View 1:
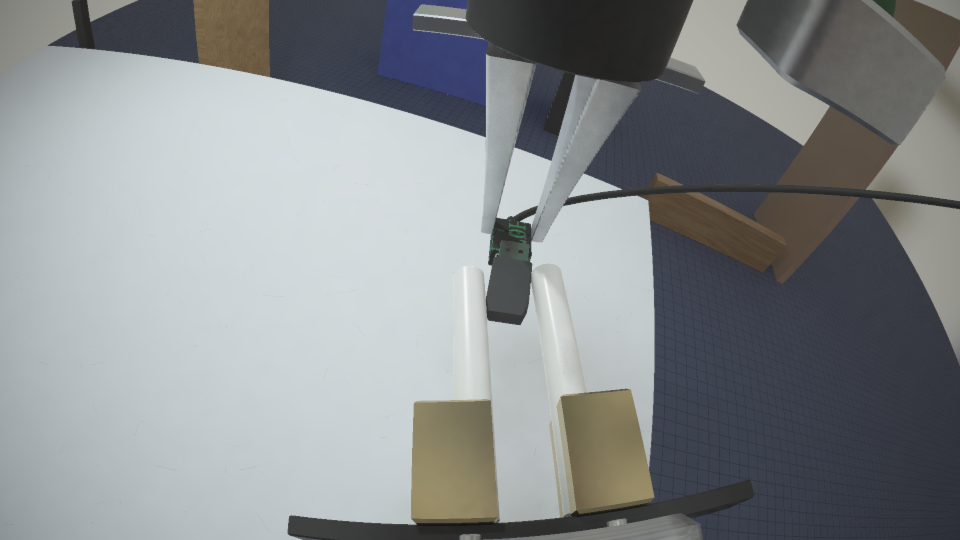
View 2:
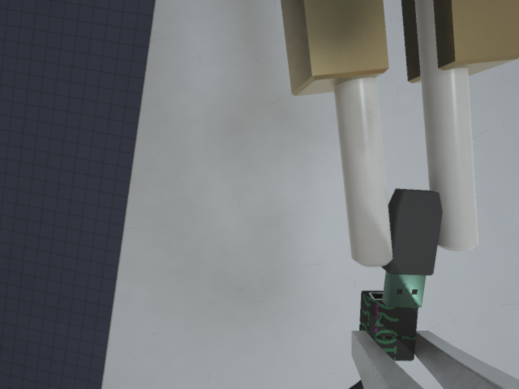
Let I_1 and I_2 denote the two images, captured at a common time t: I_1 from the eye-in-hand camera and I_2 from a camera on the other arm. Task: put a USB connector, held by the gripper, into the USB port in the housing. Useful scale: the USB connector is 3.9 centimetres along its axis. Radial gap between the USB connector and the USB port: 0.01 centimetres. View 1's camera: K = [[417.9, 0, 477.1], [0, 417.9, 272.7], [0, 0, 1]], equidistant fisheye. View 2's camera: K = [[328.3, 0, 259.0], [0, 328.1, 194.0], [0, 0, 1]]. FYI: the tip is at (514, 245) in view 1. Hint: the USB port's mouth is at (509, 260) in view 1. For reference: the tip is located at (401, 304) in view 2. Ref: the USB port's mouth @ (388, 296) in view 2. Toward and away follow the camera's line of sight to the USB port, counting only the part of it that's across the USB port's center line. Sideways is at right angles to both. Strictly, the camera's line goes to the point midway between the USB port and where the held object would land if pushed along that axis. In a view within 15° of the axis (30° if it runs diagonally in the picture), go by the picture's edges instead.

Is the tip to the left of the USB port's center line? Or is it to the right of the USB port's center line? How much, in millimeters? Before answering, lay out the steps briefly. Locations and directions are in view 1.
Tip at (514, 245), USB port at (509, 260)
Gap along the axis ≈ 2.4 mm
Pushed straight in, it lands at (514, 242)
Its miss has a component of 4.7 px right
Scale that way ≈ 2.3 px/mm
Offset = 4.7 / 2.3 = 2.0 mm
Answer: Right, 2.0 mm
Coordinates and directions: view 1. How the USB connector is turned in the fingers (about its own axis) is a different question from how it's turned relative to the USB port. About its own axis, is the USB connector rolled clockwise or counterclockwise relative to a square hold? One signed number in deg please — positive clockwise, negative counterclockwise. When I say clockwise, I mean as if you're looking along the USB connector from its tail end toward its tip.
3
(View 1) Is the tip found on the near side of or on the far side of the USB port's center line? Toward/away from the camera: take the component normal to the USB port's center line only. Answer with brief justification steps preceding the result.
View 1: tip at (514, 245), USB port at (509, 260)
View 2: tip at (401, 304), USB port at (388, 296)
Let g be the gap along the axis, d the offset away from view 1's camera, and s the offset to the right in view 1
s ≈ 2.0 mm
In view 1 it looks -6.3 mm out along the axis: 0.68 g + 0.74 d - 0.01 s = -6.3
In view 2 it looks -2.0 mm out along the axis: 0.91 g + 0.35 d - 0.23 s = -2.0
Solving: g = 2.4 mm, d = -10.7 mm
Answer: Near side
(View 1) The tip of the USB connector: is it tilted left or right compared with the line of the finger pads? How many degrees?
Right, 11°
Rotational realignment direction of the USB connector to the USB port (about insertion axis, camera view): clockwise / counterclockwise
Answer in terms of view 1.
clockwise
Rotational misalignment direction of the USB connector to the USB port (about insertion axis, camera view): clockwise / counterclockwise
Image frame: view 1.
counterclockwise
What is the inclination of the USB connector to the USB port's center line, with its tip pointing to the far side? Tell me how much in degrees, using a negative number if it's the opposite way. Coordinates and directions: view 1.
0
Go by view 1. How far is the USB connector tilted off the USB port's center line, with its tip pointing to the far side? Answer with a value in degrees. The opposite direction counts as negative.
0
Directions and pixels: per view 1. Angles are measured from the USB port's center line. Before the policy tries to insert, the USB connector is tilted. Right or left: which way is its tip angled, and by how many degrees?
Right, 4 degrees
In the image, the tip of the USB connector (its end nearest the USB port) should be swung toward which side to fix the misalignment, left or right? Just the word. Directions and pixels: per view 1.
left
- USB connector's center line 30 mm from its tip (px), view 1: (507, 298)
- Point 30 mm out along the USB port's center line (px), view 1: (507, 312)
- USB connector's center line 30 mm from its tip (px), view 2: (413, 218)
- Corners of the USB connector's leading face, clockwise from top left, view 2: (381, 301), (414, 301), (421, 308), (387, 307)
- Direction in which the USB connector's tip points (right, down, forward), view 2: [-0.07, 0.99, 0.14]
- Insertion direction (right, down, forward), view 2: [0.00, 0.99, 0.16]
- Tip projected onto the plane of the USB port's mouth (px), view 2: (400, 311)
